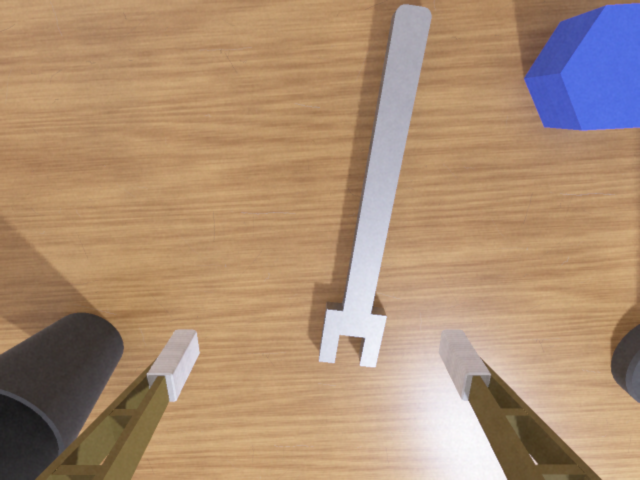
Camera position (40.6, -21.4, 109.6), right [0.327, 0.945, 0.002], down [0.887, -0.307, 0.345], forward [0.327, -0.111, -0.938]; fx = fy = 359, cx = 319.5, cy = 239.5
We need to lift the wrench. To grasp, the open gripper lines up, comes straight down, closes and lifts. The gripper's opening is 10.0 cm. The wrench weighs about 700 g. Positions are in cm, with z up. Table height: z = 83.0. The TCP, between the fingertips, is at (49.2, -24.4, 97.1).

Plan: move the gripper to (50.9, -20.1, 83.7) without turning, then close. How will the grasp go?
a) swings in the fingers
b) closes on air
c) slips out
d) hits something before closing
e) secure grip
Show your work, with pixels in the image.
Open fingertips: (314, 237) and (444, 237)
Their height above the table: 0.7 cm
Way in: clear.
The fingers overlap it by 0.6 cm from their tips.
Width at the pads: 2.2 cm
Once gripped, the pads press on it about 5° from head-on.
Weight: about 700 g
Center of mass: (371, 229), 0.6 cm horizontally from the middle of where it's gripped
The pads can hold that.
Answer: e

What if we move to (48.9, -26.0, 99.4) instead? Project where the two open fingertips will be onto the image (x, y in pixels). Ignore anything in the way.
(134, 386) and (414, 386)

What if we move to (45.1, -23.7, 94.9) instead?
(186, 230) and (417, 230)

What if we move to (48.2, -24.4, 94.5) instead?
(206, 291) and (417, 291)

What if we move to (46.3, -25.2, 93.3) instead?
(181, 252) and (385, 252)

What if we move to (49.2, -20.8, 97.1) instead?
(278, 317) and (526, 317)

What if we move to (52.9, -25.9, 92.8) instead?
(227, 354) and (404, 354)

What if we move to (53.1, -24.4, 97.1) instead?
(236, 411) and (458, 411)
